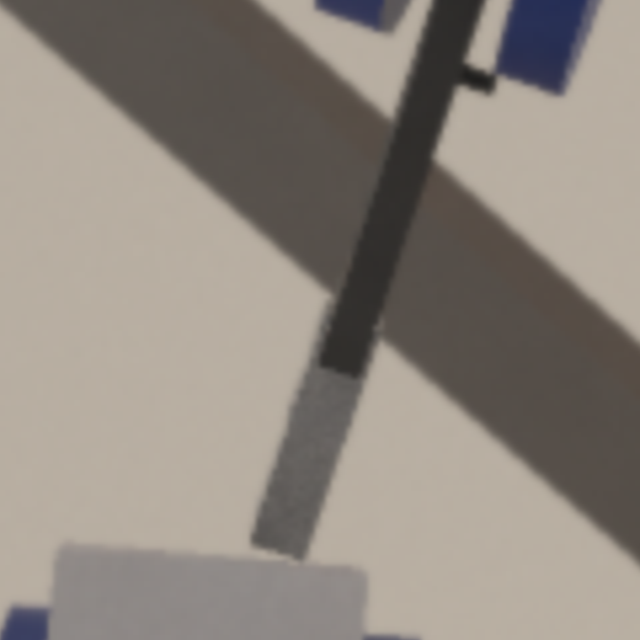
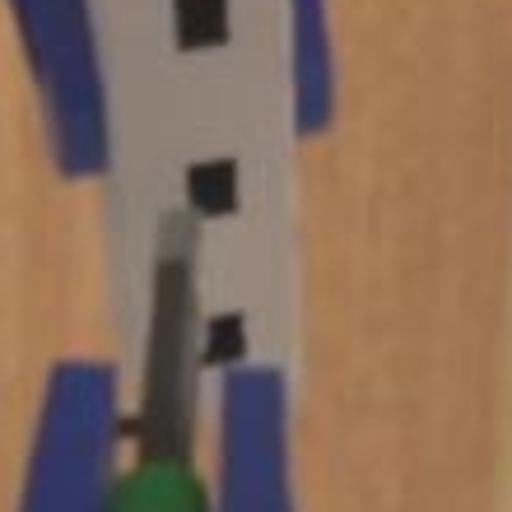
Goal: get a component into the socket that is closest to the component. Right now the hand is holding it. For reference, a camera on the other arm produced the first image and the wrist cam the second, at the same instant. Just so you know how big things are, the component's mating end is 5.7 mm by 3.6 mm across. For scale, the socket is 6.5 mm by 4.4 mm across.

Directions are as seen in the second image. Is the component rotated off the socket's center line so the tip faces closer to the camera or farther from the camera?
farther
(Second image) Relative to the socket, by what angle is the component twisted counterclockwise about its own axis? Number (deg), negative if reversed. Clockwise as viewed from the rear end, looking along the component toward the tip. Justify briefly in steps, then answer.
Across its tip, its midline runs from [163, 241] to [205, 236]
Matched to the socket, that would run from [163, 240] to [205, 237]
So it's rolled about 2° counterclockwise
Answer: +2
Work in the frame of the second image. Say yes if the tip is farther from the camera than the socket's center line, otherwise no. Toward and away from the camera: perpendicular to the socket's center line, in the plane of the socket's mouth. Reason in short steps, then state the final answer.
The second image: tip at [184, 238], socket at [212, 189]
The first image: tip at [277, 542], socket at [220, 583]
Let g be the gap along the axis, d the offset away from the second image's camera, and s the offset to the right in the second image
s ≈ -3.6 mm
In the second image it looks 3.1 mm out along the axis: 0.68 g + 0.74 d + 0.01 s = 3.1
In the first image it looks 2.9 mm out along the axis: 1.0 g - 0.05 d + 0.01 s = 2.9
Solving: g = 3.0 mm, d = 1.5 mm
Answer: yes
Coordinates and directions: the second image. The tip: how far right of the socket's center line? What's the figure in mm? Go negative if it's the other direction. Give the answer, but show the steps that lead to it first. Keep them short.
Tip at [184, 238], socket at [212, 189]
Gap along the axis ≈ 3.0 mm
Pushed straight in, it lands at [177, 216]
Its miss has a component of 42.3 px left
Scale that way ≈ 11.78 px/mm
Offset = 42.3 / 11.78 = 3.6 mm
Answer: -3.6
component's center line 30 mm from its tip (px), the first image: [432, 78]
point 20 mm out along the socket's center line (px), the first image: [249, 261]
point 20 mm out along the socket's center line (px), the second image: [271, 352]
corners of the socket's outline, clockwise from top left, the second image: [185, 165], [236, 155], [239, 213], [189, 222]
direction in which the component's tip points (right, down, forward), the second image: [-0.07, -0.42, 0.91]
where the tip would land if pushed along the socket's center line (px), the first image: [272, 589]
